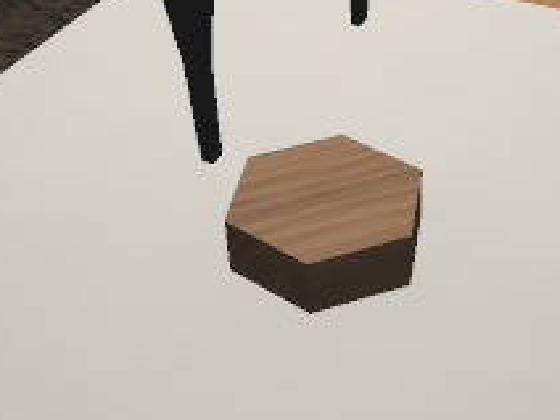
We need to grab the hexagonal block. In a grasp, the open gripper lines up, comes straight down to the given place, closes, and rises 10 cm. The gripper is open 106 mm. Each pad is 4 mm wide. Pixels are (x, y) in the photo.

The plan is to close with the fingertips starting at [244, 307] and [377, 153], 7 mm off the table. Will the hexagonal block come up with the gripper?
Yes
